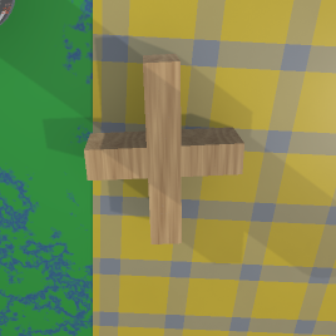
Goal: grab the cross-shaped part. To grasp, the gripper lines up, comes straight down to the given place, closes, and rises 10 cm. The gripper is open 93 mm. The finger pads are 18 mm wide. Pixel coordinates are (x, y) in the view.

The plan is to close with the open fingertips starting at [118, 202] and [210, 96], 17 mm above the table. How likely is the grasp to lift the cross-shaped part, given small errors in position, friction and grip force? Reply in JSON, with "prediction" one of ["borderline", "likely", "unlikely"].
{"prediction": "likely"}
